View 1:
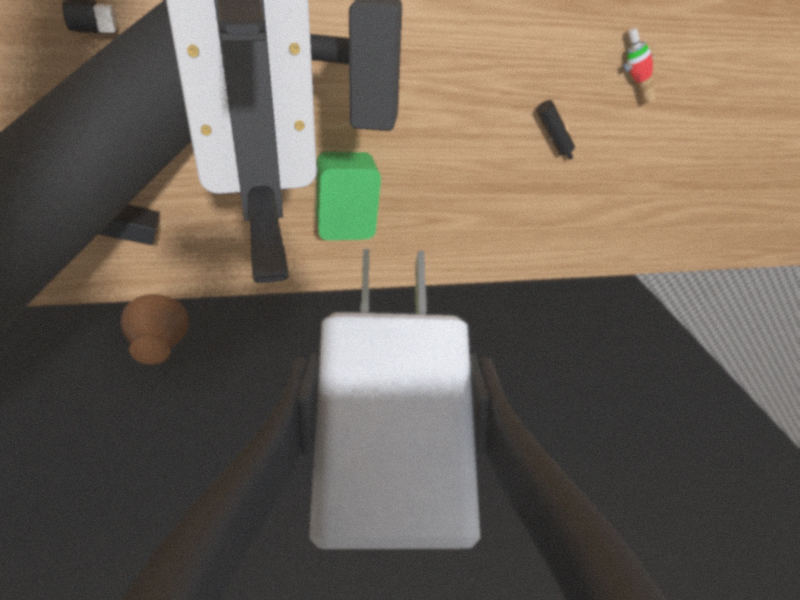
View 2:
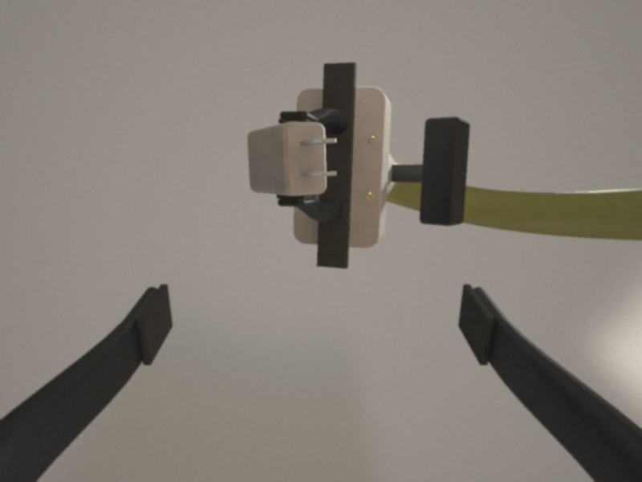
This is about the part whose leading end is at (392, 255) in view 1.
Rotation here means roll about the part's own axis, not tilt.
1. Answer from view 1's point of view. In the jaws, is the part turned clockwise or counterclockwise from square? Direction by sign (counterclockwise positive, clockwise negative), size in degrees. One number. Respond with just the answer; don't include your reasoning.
-4
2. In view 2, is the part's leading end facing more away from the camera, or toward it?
Toward
